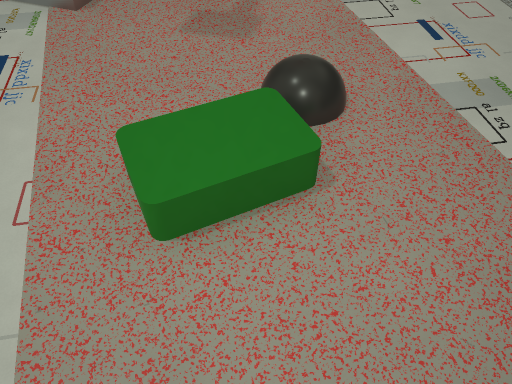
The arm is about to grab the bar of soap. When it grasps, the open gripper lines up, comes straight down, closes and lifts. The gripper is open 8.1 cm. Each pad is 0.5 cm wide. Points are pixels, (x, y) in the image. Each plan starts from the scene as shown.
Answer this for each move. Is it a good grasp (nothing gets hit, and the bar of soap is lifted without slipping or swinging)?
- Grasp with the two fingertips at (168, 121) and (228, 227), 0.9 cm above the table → Yes.
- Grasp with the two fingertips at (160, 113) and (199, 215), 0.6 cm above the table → No.
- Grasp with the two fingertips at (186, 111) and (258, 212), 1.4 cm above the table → Yes.
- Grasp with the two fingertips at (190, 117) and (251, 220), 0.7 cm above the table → Yes.
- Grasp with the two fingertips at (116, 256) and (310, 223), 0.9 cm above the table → No.
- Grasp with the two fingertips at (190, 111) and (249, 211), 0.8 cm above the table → Yes.
